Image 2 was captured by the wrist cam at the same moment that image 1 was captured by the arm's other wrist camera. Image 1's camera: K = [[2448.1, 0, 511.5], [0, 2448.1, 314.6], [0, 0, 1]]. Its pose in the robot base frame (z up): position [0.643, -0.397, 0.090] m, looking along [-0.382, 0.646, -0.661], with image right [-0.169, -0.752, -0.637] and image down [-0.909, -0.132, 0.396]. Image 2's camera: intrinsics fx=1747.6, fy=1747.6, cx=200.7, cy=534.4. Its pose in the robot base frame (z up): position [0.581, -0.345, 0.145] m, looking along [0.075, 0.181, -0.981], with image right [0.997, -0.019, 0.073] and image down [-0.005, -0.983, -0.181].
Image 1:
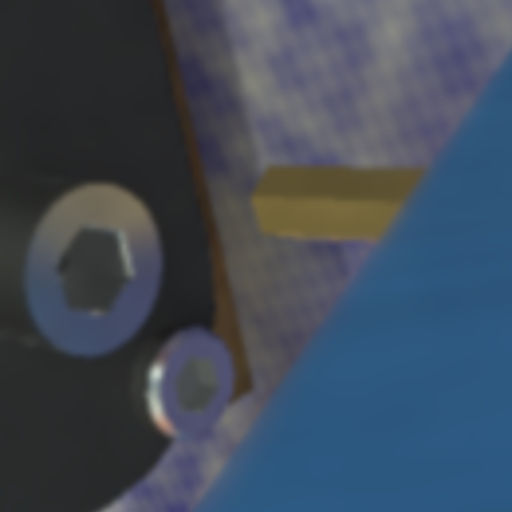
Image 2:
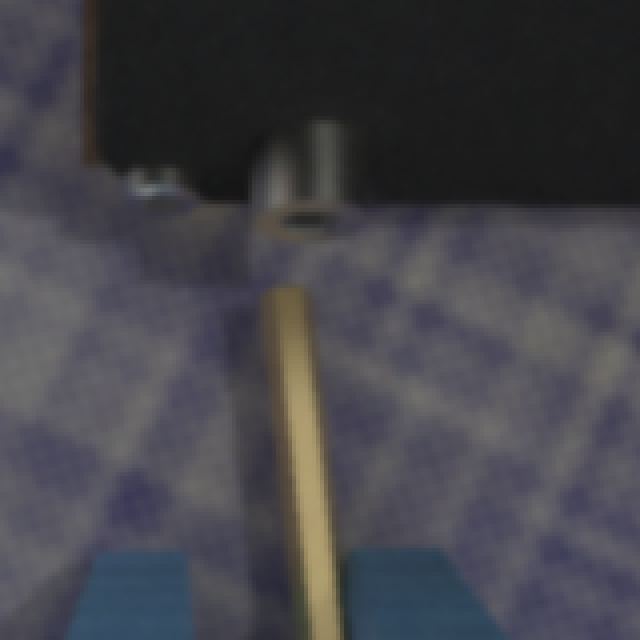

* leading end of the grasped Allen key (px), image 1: [277, 200]
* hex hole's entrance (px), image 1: [95, 270]
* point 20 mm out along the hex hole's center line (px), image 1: [367, 321]
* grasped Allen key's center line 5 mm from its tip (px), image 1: [339, 203]
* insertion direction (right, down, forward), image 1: [-0.75, -0.13, 0.65]
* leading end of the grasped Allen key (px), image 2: [285, 291]
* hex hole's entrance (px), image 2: [310, 222]
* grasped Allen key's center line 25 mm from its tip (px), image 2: [318, 587]
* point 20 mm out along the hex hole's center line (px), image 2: [318, 476]
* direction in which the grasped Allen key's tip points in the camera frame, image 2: [-0.10, -0.98, 0.17]
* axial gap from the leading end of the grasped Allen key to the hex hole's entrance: 2 mm
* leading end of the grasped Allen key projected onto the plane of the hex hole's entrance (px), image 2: [285, 272]
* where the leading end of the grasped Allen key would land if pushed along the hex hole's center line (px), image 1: [257, 197]
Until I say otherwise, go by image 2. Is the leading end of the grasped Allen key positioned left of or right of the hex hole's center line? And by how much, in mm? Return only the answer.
left, 2 mm
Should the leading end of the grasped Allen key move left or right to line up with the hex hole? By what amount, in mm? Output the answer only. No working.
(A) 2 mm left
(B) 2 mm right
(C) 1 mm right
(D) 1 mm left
B
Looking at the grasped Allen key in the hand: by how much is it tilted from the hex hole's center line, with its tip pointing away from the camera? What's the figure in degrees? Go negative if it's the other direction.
-1
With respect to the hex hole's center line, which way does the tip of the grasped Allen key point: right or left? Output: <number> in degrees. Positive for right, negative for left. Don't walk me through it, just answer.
-5
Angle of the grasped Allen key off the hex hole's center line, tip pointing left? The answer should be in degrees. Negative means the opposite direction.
5
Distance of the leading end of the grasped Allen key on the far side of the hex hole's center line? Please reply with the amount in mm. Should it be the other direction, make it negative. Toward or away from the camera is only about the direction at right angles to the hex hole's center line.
12
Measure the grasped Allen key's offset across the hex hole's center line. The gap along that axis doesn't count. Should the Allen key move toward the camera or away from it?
toward
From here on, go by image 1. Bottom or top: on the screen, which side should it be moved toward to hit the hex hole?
bottom
